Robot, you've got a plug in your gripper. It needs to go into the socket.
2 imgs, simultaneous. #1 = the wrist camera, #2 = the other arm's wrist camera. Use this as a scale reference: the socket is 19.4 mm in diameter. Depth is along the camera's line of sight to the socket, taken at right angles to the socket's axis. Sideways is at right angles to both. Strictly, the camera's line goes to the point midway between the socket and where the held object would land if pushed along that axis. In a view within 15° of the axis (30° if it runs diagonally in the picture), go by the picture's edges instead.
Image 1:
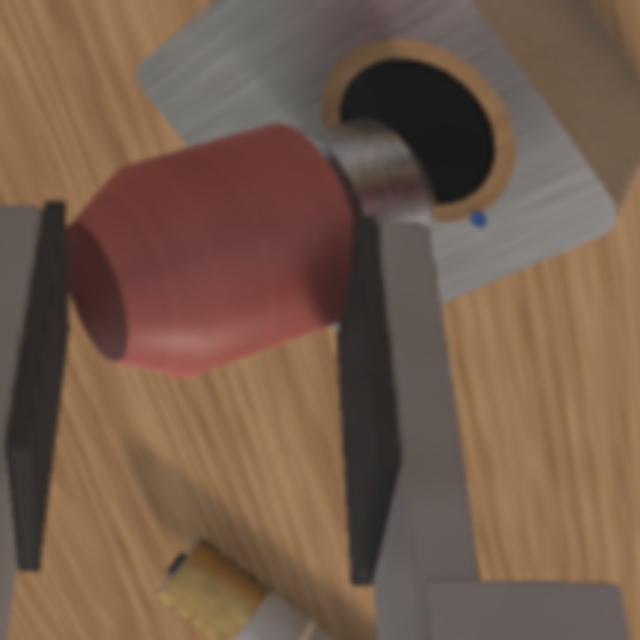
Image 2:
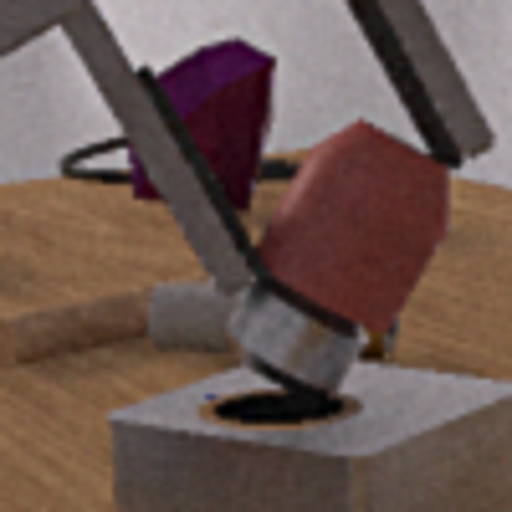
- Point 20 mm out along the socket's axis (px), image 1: (346, 228)
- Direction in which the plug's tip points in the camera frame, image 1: [0.87, -0.31, 0.38]
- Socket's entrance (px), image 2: (279, 408)
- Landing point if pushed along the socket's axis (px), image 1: (411, 176)
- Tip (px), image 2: (272, 374)
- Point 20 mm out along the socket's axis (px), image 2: (274, 272)
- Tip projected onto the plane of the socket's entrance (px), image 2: (273, 398)
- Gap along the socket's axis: 4 mm
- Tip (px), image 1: (399, 192)
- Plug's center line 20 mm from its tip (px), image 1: (252, 240)
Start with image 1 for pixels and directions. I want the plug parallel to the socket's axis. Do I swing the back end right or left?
Right
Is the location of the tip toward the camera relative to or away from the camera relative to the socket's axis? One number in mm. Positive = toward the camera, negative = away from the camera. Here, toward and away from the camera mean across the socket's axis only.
-6
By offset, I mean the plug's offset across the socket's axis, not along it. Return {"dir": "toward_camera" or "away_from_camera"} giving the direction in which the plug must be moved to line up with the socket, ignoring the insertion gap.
{"dir": "toward_camera"}
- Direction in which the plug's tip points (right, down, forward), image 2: [-0.49, 0.83, 0.27]
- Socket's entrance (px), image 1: (416, 133)
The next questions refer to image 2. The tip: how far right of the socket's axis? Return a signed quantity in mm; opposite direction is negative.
-1
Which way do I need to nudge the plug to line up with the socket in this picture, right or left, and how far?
Right, 1 mm
